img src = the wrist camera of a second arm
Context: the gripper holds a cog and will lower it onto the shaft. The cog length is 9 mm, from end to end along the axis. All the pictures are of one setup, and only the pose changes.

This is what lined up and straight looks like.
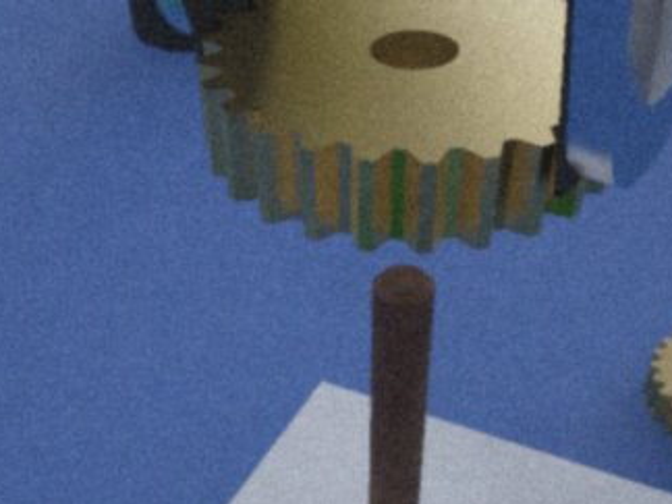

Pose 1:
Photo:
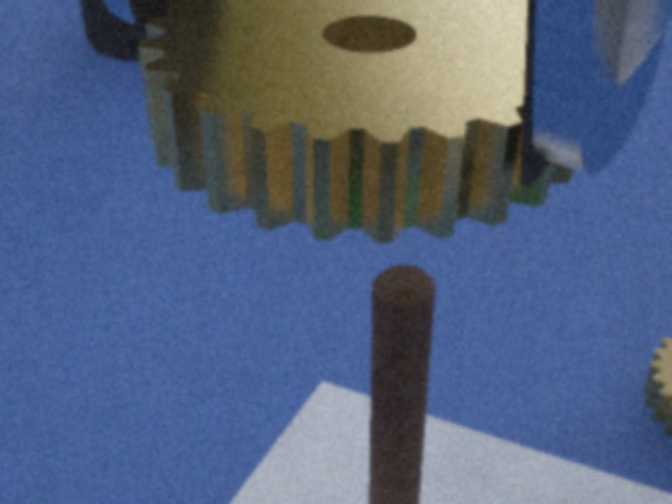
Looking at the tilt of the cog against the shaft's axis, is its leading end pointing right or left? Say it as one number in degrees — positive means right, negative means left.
-1

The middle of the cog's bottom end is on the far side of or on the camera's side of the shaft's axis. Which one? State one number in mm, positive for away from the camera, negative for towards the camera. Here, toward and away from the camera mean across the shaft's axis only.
-4
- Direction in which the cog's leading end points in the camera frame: [0.00, 0.69, 0.72]

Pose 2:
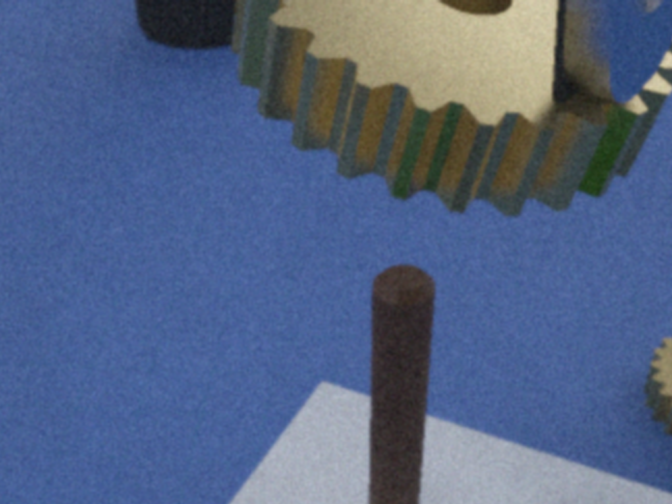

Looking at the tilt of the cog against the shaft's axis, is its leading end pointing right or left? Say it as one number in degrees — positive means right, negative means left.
-12

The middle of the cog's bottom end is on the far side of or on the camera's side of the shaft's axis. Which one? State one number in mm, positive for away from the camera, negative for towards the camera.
2
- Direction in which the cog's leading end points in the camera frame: [-0.17, 0.57, 0.80]

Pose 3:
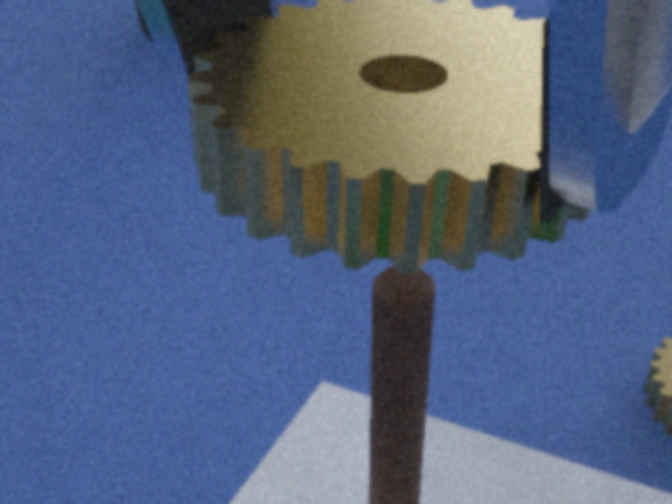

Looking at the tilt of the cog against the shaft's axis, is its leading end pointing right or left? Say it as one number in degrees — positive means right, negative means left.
-2

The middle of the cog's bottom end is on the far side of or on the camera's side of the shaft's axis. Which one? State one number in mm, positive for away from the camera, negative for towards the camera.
-1
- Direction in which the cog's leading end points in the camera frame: [-0.01, 0.69, 0.73]

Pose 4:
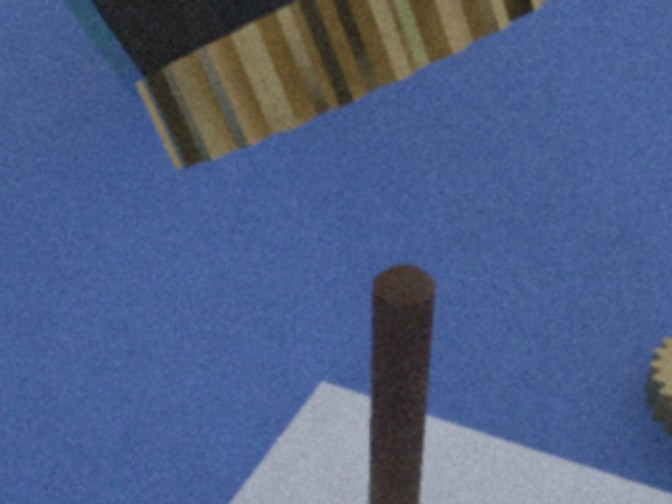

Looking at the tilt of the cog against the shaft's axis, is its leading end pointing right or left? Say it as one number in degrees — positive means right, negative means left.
23

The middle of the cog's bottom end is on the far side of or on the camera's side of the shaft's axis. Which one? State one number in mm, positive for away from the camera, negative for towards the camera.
4
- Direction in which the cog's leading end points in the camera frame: [0.40, 0.83, 0.40]

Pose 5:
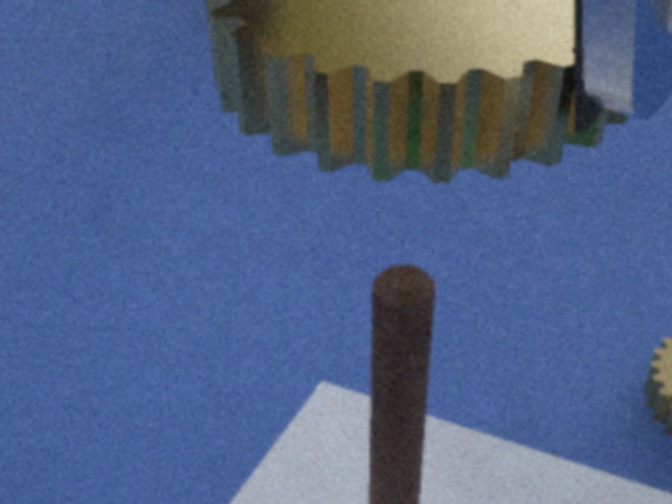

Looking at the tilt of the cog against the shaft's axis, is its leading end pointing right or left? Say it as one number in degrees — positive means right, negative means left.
0

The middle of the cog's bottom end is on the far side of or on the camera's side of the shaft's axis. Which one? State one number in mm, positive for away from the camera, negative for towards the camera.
2
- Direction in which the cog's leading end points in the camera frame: [0.03, 0.67, 0.74]

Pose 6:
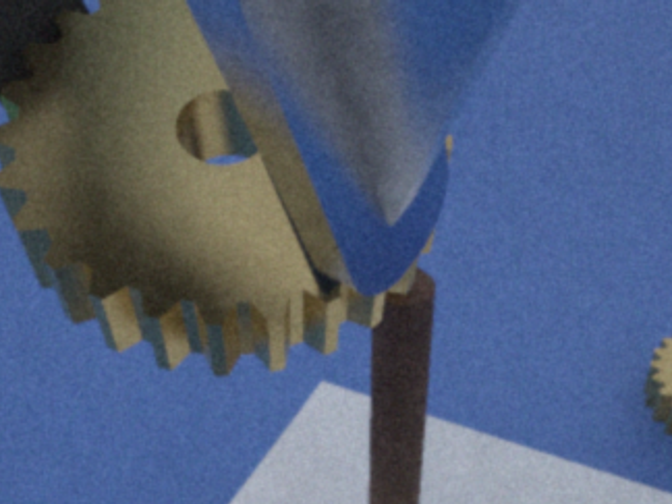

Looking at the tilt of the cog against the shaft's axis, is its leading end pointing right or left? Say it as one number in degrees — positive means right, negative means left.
-2

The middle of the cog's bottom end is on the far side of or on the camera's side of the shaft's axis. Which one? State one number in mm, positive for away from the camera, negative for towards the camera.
-7
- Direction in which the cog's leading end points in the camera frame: [-0.02, 0.37, 0.93]

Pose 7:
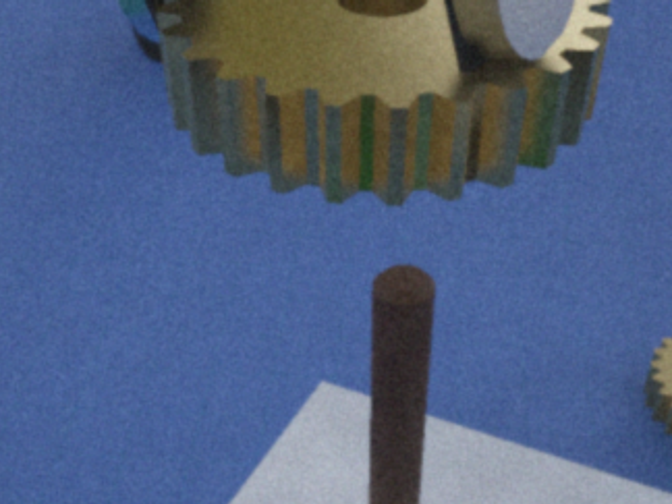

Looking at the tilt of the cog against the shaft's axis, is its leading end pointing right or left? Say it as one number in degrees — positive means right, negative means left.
-1

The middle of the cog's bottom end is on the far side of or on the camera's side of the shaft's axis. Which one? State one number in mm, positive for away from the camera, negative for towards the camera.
1
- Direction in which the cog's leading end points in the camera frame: [0.01, 0.66, 0.75]
